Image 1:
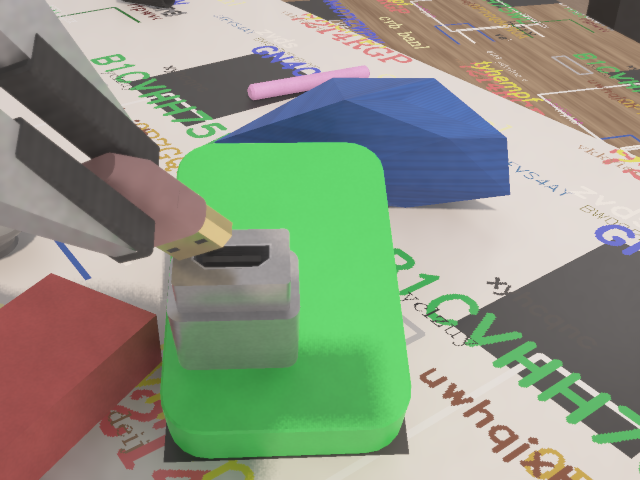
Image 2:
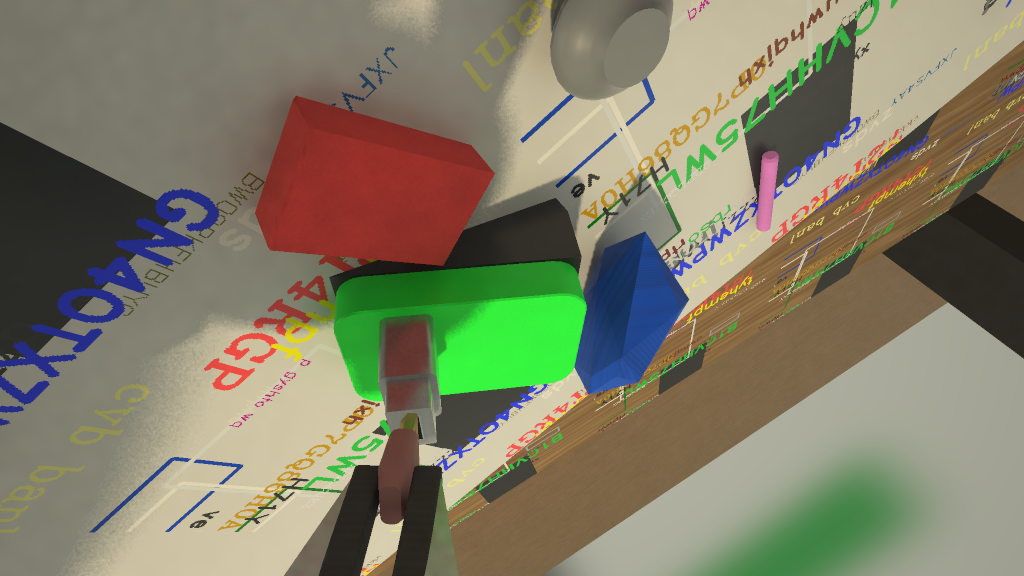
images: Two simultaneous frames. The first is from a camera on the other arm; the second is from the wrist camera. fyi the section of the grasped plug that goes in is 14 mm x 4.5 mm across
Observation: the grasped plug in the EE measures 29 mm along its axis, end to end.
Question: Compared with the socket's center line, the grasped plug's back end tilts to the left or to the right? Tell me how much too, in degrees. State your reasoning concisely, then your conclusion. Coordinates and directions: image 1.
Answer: Leading end at (201, 243)
20 mm back along its center line: (128, 197)
If it were straight, that would be at (191, 174)
The difference has a component of 65.7 px to the left
At about 6.18 px/mm, that's 65.7 / 6.18 = 10.6 mm
Its back end leans asin(10.6 / 20) = 32° that way, so its leading end points to the right
So: Left, 32°
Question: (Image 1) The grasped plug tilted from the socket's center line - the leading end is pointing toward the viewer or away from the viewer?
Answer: Away
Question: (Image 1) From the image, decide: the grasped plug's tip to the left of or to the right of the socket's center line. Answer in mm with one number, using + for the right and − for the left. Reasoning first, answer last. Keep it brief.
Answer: Leading end at (201, 243), socket at (231, 256)
Gap along the axis ≈ 4.6 mm
Pushed straight in, it lands at (203, 257)
Its miss has a component of 28.0 px to the left
Scale that way ≈ 5.29 px/mm
Offset = 28.0 / 5.29 = 5.3 mm
So: -5.3
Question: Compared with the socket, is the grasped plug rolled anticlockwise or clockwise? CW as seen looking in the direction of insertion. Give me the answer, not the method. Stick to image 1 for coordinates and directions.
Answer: Clockwise
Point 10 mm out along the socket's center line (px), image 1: (228, 225)
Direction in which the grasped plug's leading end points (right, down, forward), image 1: [0.48, 0.39, 0.79]
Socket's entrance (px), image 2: (412, 428)
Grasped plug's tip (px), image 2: (410, 434)
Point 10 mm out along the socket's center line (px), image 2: (413, 461)
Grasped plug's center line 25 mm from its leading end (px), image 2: (393, 493)
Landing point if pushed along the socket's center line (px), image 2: (409, 419)
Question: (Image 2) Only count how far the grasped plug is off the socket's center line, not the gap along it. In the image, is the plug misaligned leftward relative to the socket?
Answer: Yes
